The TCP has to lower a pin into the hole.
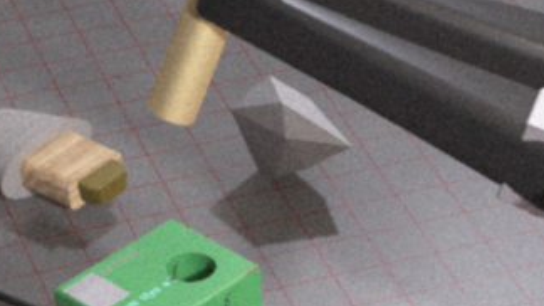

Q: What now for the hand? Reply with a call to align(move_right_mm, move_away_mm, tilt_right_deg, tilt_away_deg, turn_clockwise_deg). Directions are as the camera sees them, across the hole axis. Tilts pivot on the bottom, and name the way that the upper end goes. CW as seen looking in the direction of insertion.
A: align(2.7, -1.3, -23, -10, 0)
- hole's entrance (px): [191, 267]
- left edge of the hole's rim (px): [166, 268]
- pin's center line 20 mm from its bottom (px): [201, 32]
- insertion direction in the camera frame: [0.01, 0.80, 0.60]
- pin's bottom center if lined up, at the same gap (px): [183, 114]
